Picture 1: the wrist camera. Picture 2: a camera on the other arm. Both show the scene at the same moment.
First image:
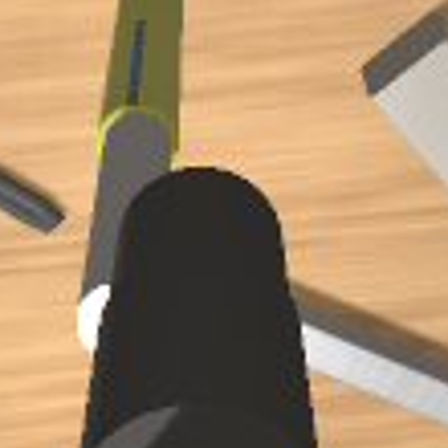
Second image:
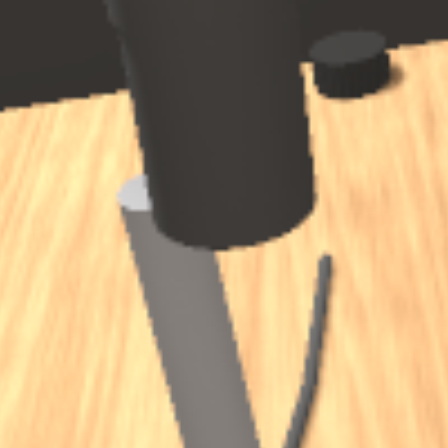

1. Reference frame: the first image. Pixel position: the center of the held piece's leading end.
x=200, y=243
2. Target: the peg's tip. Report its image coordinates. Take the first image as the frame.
x=120, y=322
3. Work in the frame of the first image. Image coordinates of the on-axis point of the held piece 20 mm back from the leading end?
x=199, y=322
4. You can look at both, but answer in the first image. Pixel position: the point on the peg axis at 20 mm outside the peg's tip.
x=110, y=418
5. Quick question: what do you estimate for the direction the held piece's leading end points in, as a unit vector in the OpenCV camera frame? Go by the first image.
[-0.01, -0.31, 0.95]
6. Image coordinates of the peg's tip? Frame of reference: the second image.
x=158, y=188
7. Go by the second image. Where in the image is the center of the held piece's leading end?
x=234, y=206
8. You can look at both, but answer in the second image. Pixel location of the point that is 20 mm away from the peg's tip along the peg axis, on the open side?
x=119, y=30
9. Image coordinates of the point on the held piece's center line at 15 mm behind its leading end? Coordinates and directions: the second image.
x=216, y=80
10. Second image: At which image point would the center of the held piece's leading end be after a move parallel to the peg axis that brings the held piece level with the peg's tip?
x=238, y=221
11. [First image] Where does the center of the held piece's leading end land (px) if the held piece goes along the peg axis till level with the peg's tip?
x=200, y=235
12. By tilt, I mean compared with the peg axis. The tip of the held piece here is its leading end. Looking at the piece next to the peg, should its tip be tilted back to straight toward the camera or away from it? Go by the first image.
Its tip should be tilted back toward the camera.
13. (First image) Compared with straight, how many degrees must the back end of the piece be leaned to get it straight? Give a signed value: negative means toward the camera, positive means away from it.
+3°
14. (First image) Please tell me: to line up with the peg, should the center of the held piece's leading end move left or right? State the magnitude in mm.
8 mm left
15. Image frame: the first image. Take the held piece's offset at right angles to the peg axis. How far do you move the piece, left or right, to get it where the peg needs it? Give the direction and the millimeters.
8 mm left
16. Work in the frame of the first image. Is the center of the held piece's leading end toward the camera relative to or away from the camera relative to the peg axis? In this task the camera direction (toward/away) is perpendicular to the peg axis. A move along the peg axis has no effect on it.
toward
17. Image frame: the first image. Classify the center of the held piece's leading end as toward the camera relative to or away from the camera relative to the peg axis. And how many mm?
11 mm toward
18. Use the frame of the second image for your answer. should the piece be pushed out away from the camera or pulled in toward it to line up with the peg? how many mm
pushed out away from the camera, 11 mm
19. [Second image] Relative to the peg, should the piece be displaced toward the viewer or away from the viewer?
Away from the viewer
